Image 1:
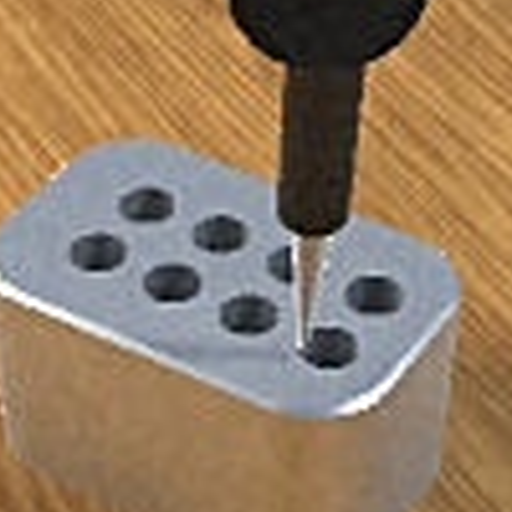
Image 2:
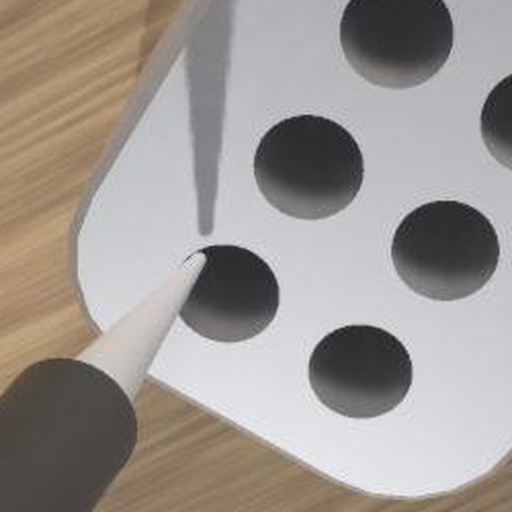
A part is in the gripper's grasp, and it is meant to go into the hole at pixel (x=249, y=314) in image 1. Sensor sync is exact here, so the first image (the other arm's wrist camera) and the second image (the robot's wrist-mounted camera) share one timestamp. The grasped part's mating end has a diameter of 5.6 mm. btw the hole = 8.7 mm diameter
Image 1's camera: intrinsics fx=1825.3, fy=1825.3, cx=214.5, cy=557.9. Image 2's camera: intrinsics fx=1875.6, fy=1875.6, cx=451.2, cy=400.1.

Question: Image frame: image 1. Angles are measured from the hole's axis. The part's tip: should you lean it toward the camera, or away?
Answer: toward
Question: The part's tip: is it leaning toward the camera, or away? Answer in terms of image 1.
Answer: away
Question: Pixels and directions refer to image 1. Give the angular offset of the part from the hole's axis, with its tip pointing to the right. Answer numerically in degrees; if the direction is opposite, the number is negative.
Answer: -1
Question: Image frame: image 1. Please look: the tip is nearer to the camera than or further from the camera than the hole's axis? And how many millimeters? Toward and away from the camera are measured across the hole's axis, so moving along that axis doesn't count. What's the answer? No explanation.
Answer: 8.4 mm nearer
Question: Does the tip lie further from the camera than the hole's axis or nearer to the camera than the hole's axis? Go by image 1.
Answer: Nearer
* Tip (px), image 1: (302, 347)
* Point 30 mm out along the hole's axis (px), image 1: (250, 134)
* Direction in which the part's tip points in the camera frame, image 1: [-0.01, 0.50, 0.86]
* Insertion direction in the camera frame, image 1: [0.01, 0.66, 0.75]
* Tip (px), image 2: (199, 259)
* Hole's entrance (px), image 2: (308, 168)
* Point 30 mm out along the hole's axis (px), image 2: (280, 324)
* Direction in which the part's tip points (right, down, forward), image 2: [0.18, -0.45, 0.88]
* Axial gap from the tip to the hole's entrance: 1.7 mm
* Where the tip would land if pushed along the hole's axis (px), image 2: (201, 251)
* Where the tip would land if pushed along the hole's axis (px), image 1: (302, 356)
